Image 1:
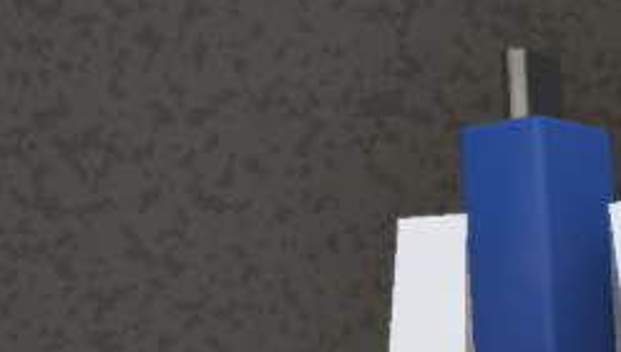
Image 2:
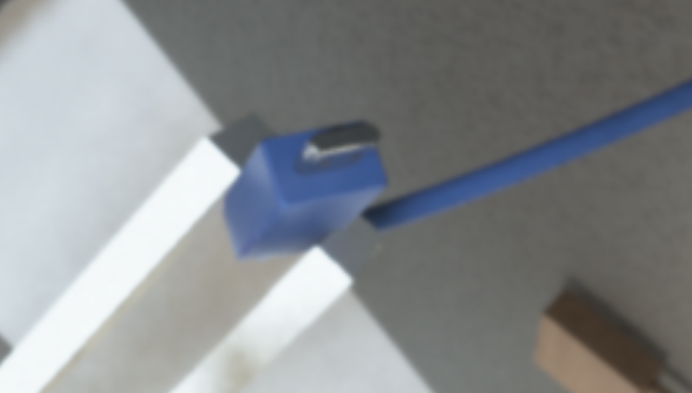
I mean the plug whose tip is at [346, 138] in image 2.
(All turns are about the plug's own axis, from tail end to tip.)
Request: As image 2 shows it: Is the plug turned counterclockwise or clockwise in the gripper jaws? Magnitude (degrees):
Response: 30.6 degrees clockwise
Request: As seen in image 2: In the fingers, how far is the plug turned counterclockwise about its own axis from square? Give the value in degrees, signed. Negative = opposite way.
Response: -30.6
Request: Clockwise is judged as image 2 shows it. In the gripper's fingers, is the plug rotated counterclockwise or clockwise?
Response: Clockwise
